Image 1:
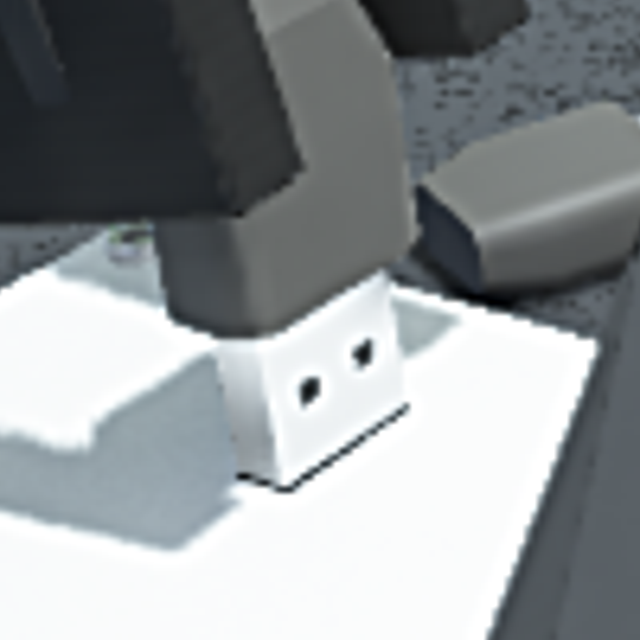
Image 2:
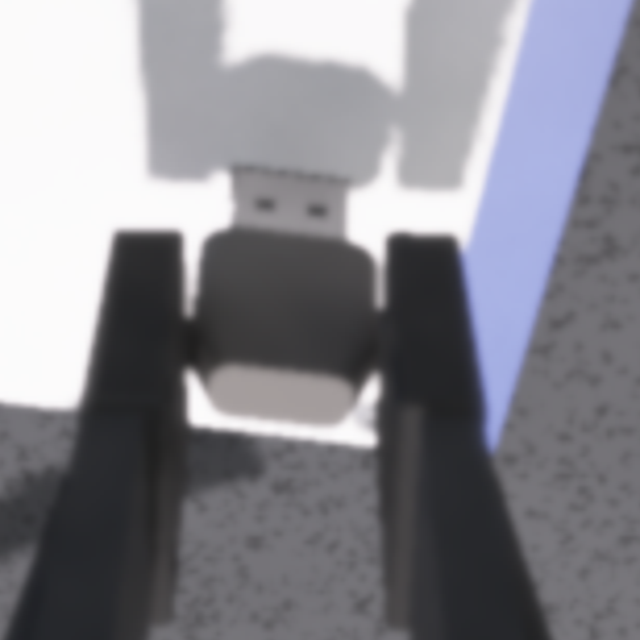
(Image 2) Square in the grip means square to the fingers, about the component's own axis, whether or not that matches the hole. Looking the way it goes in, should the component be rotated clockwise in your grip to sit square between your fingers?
No
